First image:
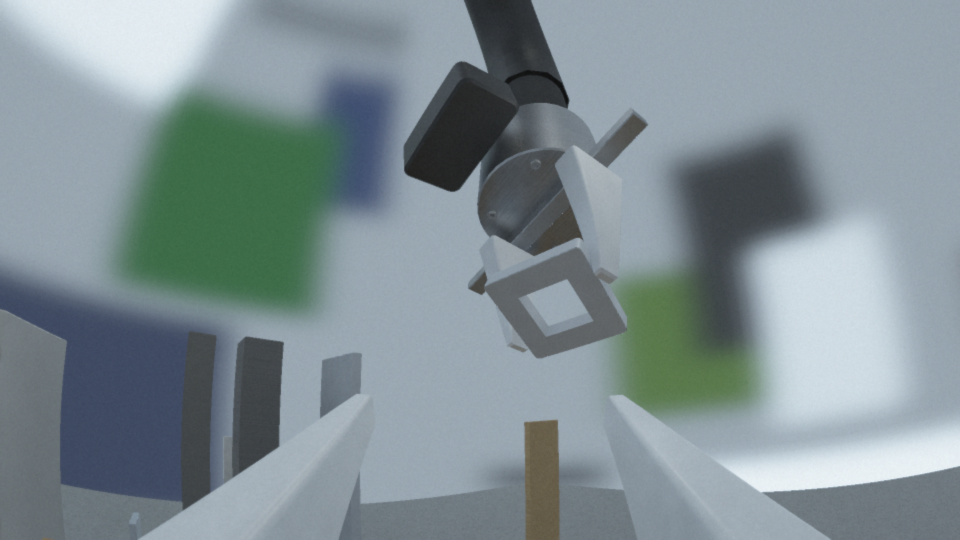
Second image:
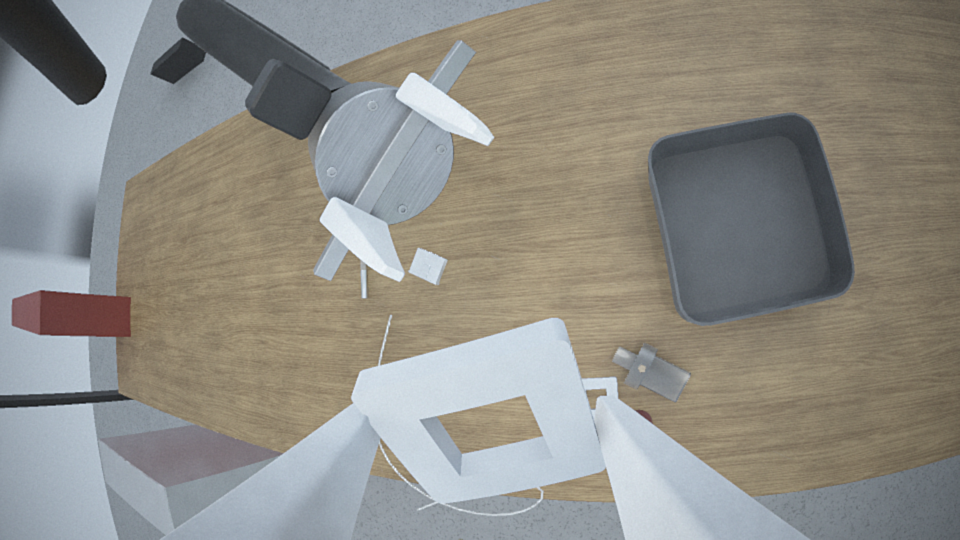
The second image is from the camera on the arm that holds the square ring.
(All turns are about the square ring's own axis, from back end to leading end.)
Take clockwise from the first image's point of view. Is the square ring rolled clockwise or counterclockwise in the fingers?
Clockwise
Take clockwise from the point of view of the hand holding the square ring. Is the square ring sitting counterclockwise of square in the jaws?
Yes
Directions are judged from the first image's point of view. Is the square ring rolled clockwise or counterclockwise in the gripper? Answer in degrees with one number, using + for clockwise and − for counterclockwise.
+19.9
